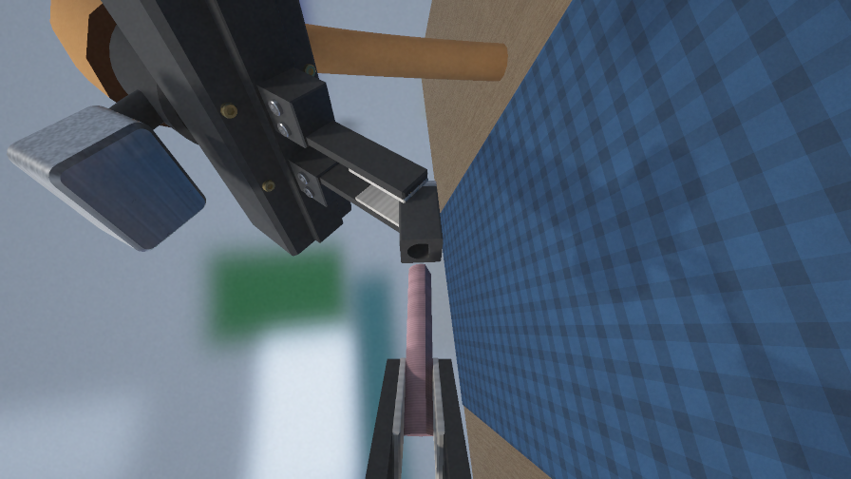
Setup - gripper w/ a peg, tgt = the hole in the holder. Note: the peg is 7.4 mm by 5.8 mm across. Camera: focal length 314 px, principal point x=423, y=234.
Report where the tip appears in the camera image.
x=421, y=270

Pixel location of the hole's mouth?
x=421, y=251

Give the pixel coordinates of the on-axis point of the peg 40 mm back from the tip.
x=420, y=431

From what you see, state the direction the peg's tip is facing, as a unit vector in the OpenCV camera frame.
[0.00, -0.80, 0.59]

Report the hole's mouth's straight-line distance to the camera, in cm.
9.1 cm

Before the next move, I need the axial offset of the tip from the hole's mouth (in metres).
0.004 m

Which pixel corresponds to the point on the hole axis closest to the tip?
x=421, y=262

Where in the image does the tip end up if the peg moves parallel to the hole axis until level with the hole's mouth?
x=420, y=259

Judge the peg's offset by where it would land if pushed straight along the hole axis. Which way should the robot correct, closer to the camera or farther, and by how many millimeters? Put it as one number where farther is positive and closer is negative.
-4 mm

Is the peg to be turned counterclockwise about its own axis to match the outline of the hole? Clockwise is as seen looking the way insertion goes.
No

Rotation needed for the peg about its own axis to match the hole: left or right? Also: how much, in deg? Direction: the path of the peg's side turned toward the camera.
Right, 18°

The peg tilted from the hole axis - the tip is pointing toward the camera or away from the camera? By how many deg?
0°

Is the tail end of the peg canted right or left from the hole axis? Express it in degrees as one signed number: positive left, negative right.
3

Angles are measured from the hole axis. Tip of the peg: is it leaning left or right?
Right.
